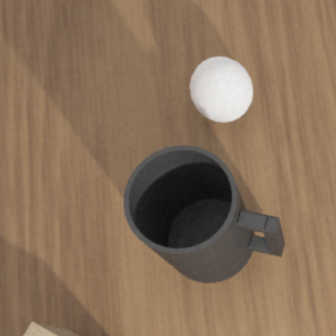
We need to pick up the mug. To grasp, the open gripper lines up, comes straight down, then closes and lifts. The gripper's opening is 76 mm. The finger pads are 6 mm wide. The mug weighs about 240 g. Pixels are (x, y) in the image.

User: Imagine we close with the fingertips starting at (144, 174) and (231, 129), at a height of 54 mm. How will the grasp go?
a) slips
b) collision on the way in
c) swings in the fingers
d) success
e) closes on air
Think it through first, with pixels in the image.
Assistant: Way in: clear.
Between the pads: nothing. They close 11 mm to the side of it.
Answer: e
